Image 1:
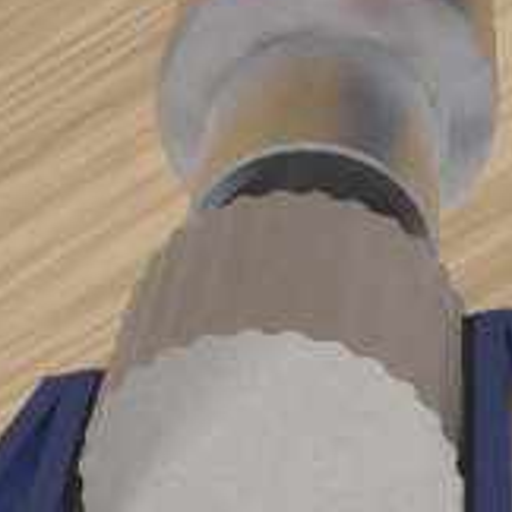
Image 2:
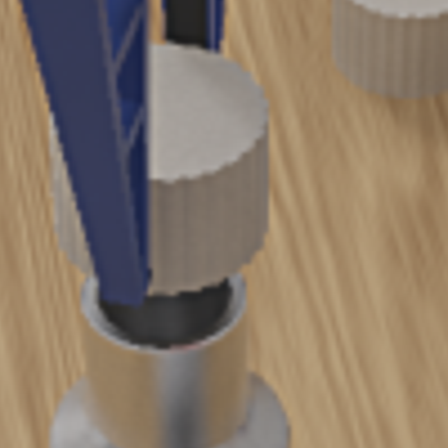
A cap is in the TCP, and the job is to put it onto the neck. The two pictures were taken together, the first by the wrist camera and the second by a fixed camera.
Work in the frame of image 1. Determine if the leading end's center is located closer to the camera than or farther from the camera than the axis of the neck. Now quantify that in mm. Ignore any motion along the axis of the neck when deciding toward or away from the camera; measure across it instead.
0.0 mm

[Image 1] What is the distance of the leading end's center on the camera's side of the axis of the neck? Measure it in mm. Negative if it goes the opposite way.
0.0
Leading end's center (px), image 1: (298, 342)
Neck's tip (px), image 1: (309, 259)
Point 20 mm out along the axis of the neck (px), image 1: (290, 424)
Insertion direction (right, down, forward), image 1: [0.00, -0.33, 0.95]
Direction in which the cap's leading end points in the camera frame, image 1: [0.04, -0.33, 0.94]
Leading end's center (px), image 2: (161, 224)
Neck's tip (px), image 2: (164, 292)
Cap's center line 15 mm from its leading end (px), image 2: (159, 120)
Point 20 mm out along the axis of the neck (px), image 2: (158, 162)
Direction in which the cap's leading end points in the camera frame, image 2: [-0.01, 0.62, 0.79]
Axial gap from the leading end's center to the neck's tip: 10.6 mm
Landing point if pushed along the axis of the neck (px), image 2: (164, 292)
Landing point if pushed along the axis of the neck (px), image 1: (308, 259)
